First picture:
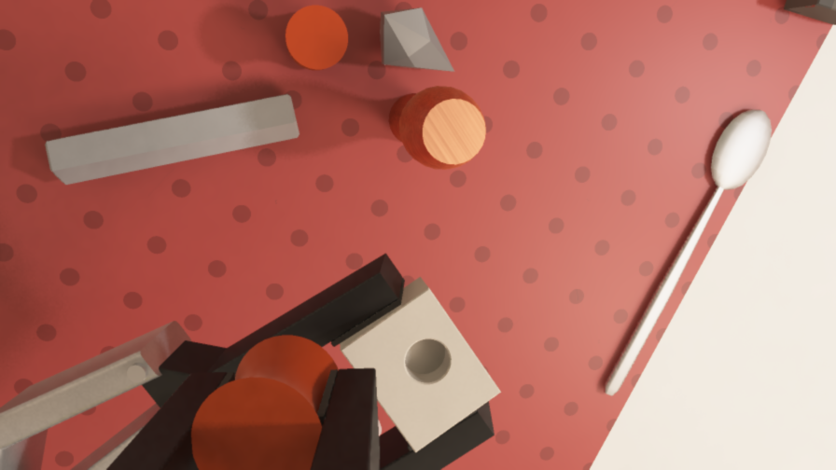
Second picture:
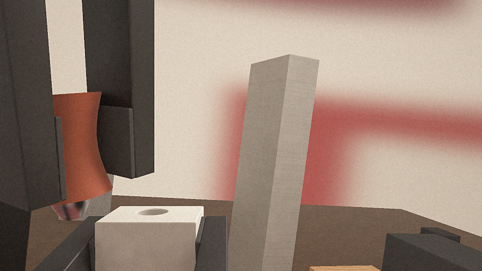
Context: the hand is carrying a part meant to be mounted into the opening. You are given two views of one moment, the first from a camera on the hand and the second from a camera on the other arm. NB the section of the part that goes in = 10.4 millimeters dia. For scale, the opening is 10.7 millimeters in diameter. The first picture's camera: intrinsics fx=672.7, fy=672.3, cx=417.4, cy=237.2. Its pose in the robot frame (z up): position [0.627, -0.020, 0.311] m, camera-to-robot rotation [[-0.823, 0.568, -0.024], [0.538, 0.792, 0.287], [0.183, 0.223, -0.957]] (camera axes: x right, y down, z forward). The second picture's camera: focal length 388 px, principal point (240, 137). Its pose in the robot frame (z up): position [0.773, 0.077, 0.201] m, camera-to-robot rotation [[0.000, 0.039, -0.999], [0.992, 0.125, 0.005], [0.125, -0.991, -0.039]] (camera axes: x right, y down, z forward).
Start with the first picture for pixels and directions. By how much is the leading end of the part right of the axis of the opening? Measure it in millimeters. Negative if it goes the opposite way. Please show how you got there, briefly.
Tip at (294, 377), opening at (427, 361)
Gap along the axis ≈ 4.3 mm
Pushed straight in, it lands at (295, 371)
Its miss has a component of 132.4 px left
Scale that way ≈ 4.29 px/mm
Offset = 132.4 / 4.29 = 30.9 mm
Answer: -30.9
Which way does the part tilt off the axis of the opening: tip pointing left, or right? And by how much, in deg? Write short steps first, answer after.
Tip at (294, 377)
30 mm back along its center line: (263, 431)
If it were straight, that would be at (285, 429)
The difference has a component of 21.9 px left
At about 5.63 px/mm, that's 21.9 / 5.63 = 3.9 mm
Its back end leans asin(3.9 / 30) = 7° that way, so its tip points right
Answer: 7° right
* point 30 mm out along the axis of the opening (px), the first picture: (449, 407)
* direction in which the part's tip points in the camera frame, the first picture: [0.00, -0.12, 0.99]
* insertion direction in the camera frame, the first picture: [-0.13, -0.11, 0.99]
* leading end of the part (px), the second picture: (72, 216)
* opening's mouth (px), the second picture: (152, 211)
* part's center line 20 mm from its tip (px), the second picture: (63, 147)
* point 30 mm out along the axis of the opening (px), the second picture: (151, 126)
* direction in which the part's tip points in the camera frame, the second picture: [0.07, 0.99, 0.13]
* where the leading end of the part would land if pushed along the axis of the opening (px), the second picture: (73, 231)
